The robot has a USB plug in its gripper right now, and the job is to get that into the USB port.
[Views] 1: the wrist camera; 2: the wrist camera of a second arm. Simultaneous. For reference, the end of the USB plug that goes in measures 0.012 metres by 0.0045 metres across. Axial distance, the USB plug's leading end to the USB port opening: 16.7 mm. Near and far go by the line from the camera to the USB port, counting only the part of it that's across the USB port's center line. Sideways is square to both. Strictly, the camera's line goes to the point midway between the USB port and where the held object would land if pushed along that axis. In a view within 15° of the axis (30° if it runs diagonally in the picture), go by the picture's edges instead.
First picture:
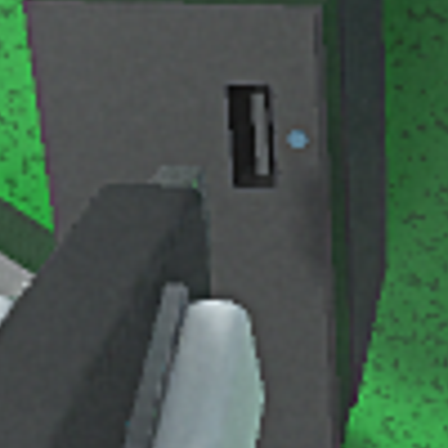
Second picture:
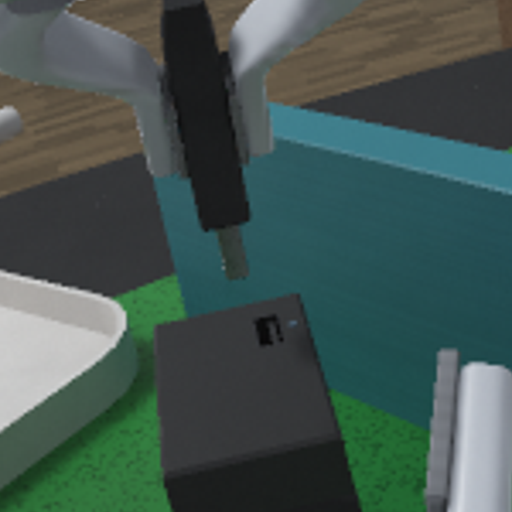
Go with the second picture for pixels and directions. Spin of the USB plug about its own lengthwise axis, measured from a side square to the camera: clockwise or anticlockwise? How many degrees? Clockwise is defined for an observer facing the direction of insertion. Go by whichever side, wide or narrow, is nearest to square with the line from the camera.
0.7° clockwise

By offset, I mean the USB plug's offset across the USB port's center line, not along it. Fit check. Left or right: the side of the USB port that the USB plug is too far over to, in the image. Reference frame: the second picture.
Left

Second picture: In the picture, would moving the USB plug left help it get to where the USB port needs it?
No

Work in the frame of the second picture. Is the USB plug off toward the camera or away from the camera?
toward the camera

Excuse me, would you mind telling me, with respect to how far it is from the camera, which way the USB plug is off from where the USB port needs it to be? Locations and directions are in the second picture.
Too near the camera

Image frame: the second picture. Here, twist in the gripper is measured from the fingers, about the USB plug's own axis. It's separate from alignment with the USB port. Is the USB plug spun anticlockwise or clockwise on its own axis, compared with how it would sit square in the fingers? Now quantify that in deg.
0.0°
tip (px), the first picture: (188, 220)
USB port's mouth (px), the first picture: (251, 137)
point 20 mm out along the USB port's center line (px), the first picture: (214, 209)
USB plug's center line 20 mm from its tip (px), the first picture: (137, 311)
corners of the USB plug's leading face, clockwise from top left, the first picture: (161, 164), (206, 165), (215, 273), (171, 272)
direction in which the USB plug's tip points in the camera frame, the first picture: [0.03, -0.44, 0.90]
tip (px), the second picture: (236, 266)
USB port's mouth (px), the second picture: (268, 330)
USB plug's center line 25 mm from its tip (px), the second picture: (210, 147)
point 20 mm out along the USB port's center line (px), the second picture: (249, 242)
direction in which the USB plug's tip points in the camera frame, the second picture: [0.10, 0.87, 0.49]
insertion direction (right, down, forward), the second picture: [0.10, 0.86, 0.49]
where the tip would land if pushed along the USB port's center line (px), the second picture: (253, 340)
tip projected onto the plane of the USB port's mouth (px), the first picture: (222, 159)
